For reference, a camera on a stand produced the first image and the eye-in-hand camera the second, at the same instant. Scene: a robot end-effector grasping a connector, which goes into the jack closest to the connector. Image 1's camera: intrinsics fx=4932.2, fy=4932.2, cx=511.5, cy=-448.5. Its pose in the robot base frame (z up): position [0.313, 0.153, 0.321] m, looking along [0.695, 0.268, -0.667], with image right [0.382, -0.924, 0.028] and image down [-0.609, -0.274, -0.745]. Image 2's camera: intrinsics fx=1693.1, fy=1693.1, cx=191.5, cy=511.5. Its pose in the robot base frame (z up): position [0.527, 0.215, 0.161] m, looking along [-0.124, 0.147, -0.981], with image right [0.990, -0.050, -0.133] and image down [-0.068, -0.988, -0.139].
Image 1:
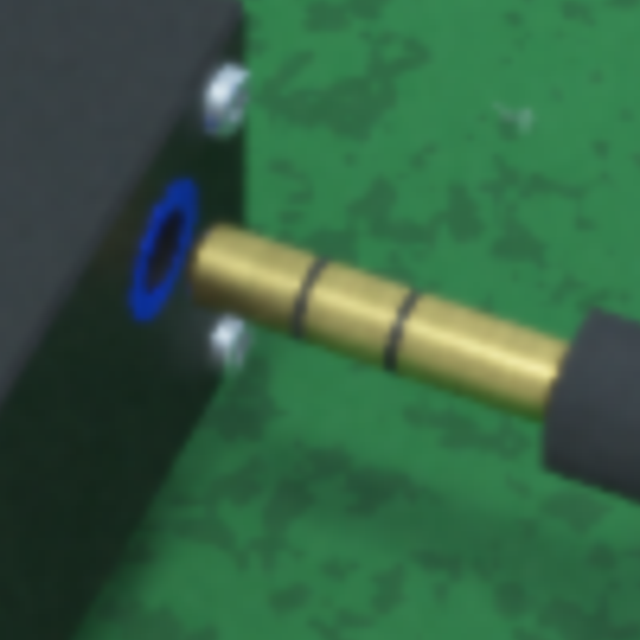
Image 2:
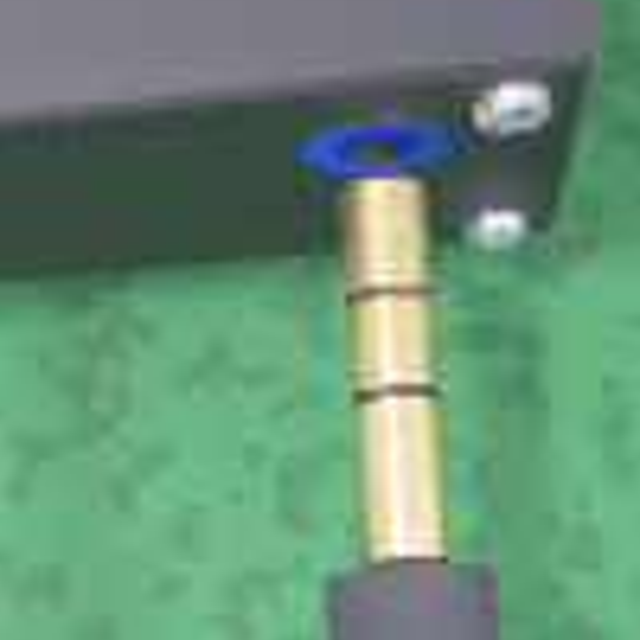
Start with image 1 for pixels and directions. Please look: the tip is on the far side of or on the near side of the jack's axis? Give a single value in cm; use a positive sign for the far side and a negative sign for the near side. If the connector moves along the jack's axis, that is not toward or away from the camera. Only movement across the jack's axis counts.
0.00
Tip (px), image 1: (197, 260)
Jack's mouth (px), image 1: (164, 250)
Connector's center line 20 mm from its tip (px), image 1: (444, 345)
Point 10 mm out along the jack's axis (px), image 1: (286, 292)
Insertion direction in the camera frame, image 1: [-0.92, -0.27, 0.27]
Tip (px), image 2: (381, 180)
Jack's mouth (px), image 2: (377, 146)
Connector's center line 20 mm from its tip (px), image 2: (399, 439)
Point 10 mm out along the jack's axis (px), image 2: (386, 274)
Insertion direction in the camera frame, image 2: [-0.05, -0.99, 0.15]
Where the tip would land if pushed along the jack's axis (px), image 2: (378, 146)
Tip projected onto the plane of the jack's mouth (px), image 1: (164, 249)
